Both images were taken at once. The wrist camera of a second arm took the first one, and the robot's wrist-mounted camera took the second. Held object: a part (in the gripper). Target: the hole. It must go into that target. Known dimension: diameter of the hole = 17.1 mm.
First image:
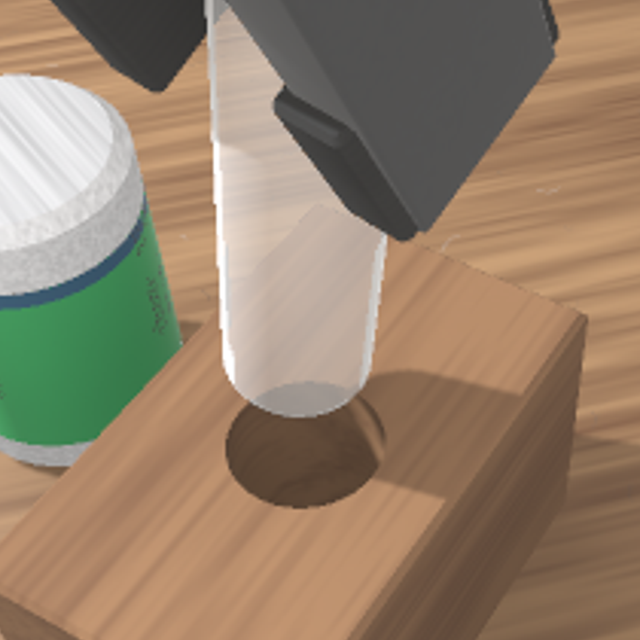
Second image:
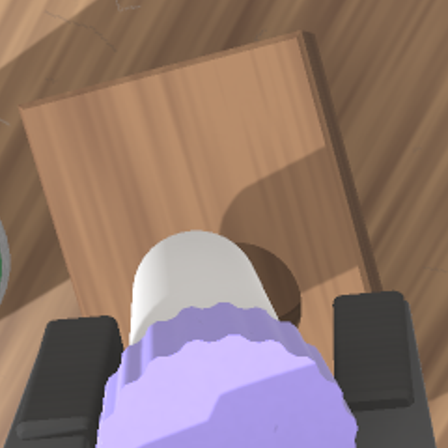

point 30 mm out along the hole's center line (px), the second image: [207, 362]
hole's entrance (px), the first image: [305, 442]
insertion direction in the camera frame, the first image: [0.00, 0.58, 0.81]
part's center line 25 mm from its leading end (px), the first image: [303, 200]
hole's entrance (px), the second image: [236, 306]
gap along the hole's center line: 7.1 mm
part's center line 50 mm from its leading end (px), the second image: [216, 396]
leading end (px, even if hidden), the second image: [195, 290]
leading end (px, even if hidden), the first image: [297, 359]
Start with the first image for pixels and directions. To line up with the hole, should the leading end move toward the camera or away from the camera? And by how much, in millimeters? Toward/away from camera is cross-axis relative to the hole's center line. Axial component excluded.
toward, 5.6 mm
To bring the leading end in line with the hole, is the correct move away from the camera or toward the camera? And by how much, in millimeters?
toward, 5.6 mm
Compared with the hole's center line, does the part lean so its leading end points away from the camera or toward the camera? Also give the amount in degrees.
away, 8°
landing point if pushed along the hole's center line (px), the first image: [303, 402]
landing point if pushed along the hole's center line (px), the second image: [203, 280]
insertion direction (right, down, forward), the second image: [-0.02, -0.15, 0.99]
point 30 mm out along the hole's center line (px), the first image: [275, 235]
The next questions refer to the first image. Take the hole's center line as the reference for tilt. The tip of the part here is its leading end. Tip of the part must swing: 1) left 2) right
2
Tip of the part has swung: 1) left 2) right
1
